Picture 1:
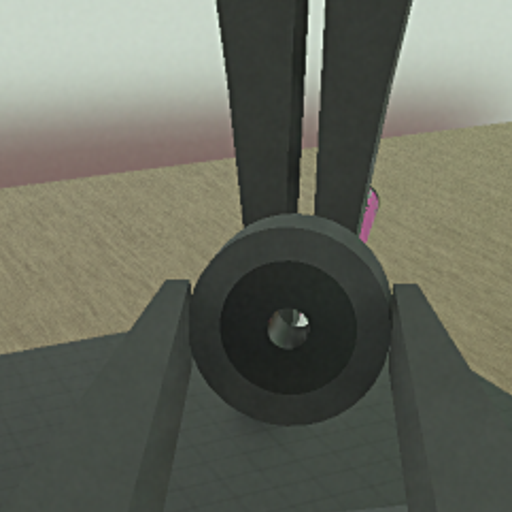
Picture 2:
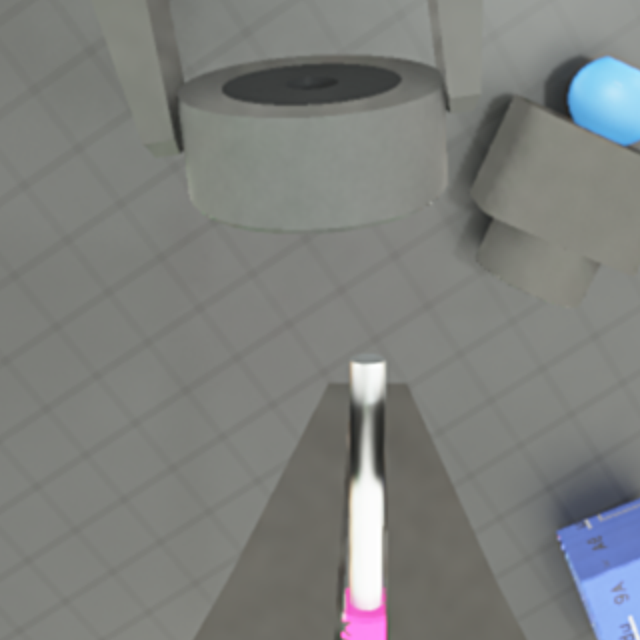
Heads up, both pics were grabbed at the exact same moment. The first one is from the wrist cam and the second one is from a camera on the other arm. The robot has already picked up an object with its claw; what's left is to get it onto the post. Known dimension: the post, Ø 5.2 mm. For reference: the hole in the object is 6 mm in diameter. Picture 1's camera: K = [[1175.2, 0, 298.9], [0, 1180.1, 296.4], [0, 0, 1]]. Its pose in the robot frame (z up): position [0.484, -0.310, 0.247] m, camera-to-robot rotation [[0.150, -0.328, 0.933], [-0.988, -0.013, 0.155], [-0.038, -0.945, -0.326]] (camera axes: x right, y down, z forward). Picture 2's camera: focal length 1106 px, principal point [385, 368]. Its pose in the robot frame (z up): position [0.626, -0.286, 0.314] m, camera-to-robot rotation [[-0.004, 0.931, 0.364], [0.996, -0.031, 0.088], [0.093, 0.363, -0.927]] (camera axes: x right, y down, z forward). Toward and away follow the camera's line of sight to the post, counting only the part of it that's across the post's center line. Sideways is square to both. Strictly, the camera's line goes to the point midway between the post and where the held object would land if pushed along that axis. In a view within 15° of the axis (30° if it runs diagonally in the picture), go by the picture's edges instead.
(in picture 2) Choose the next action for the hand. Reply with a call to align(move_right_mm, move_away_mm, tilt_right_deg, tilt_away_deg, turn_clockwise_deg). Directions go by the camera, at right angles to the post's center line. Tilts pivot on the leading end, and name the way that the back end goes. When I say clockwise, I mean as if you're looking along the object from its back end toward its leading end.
align(6.2, 27.5, 3, 8, 0)
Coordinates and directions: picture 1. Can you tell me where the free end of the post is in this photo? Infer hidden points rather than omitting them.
[287, 382]
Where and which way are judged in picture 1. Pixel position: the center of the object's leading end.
[297, 307]
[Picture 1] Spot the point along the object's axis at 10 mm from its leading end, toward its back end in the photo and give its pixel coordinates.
[290, 324]
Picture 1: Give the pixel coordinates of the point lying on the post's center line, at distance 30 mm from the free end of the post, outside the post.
[256, 461]
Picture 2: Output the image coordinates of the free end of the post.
[367, 359]
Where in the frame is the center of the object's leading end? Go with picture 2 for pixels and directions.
[319, 191]
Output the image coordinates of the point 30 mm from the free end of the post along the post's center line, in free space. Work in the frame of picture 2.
[368, 156]
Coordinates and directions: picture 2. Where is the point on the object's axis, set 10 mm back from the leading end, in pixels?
[313, 105]
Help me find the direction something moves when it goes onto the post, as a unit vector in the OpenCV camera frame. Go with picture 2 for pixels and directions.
[-0.01, 0.94, 0.33]
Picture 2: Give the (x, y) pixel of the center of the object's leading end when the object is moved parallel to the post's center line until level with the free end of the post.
[321, 430]
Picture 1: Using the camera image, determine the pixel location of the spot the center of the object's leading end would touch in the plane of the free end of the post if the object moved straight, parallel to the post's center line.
[324, 245]
